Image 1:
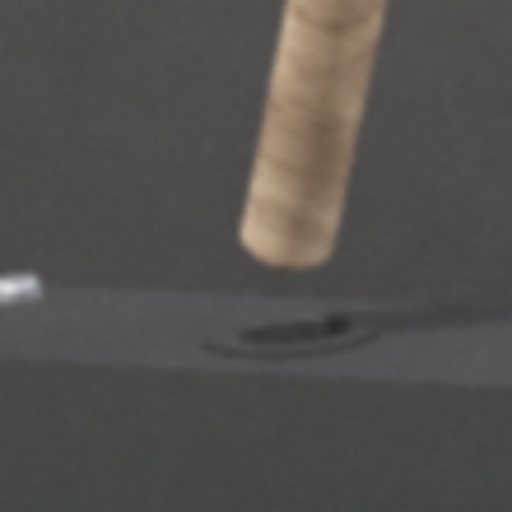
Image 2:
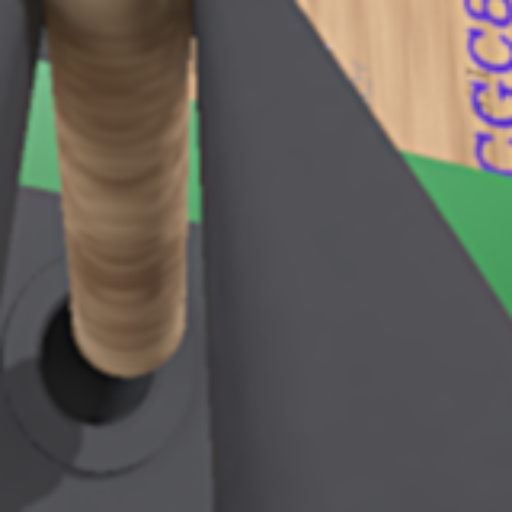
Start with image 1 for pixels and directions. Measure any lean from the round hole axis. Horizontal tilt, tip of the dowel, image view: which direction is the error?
Left

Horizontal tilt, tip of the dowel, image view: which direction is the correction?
Right

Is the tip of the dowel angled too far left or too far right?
Too far left

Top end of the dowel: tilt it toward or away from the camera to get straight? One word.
away

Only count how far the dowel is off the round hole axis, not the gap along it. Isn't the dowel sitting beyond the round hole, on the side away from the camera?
No
